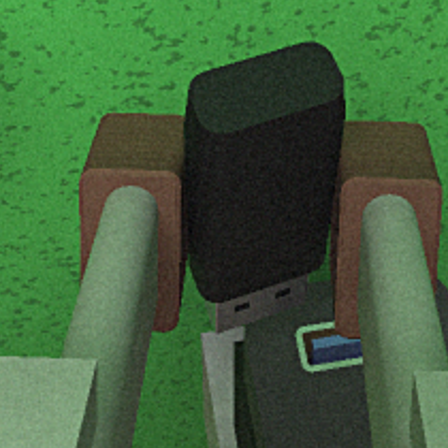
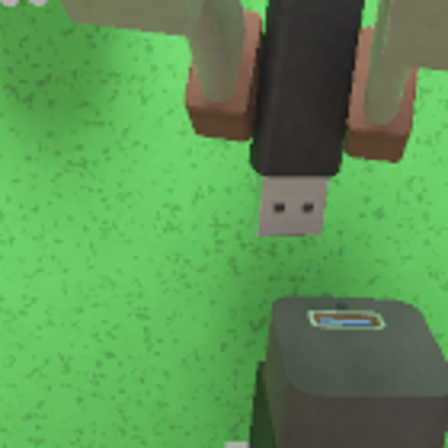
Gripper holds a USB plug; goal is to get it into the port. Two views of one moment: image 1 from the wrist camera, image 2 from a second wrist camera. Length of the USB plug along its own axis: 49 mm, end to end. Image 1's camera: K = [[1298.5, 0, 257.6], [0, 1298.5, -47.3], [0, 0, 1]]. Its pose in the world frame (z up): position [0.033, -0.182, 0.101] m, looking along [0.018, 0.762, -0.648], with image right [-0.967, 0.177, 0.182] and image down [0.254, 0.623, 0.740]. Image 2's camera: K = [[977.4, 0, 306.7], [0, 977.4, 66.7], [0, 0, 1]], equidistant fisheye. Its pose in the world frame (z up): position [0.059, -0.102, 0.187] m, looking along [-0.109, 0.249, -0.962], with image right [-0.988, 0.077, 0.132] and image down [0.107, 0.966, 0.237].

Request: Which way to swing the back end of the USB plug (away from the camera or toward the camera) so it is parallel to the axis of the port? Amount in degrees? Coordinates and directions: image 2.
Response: 2° away

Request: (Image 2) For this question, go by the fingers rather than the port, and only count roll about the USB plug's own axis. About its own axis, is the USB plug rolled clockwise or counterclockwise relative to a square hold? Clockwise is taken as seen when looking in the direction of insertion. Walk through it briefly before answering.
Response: Across its tip, its midline runs from (253, 231) to (317, 230)
Square in the fingers, that would run from (252, 226) to (319, 236)
So it's rolled about 22° counterclockwise
Answer: Counterclockwise

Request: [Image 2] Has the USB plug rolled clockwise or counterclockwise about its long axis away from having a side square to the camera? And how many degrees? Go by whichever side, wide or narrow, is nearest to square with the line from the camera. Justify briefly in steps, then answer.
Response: Across its tip, its midline runs from (253, 231) to (317, 230)
Square to the camera, that would run from (252, 226) to (319, 235)
So it's rolled about 20° counterclockwise
Answer: 20° counterclockwise

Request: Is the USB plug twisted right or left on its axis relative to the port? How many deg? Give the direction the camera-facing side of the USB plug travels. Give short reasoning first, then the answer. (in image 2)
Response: Across its tip, its midline runs from (253, 231) to (317, 230)
Matched to the port, that would run from (252, 229) to (319, 233)
So it's rolled about 10° right
Answer: 10° right

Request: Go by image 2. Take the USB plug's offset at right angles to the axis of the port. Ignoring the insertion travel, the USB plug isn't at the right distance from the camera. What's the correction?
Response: Move it farther from the camera.

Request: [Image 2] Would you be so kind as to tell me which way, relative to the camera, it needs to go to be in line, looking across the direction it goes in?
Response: Away from the camera
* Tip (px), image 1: (254, 303)
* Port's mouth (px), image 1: (349, 342)
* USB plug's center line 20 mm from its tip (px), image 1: (258, 228)
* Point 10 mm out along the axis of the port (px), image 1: (354, 308)
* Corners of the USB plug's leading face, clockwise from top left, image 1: (203, 302), (292, 272), (306, 303), (215, 335)
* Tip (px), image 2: (286, 231)
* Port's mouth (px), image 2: (346, 319)
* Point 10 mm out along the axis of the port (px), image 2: (353, 272)
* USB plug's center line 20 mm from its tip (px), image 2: (299, 125)
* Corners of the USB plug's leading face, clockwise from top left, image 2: (250, 226), (314, 225), (321, 236), (256, 237)
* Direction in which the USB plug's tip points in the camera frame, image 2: [-0.13, 0.96, 0.26]
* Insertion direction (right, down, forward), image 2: [-0.12, 0.97, 0.22]
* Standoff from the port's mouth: 17.7 mm
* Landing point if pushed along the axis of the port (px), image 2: (275, 318)
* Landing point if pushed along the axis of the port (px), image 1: (253, 363)

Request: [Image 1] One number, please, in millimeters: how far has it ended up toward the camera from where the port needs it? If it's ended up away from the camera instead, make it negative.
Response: +4.6 mm

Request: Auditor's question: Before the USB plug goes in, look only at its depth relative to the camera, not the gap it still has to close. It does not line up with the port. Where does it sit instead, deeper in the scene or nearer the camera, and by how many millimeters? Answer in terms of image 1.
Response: Nearer the camera, 4.6 mm
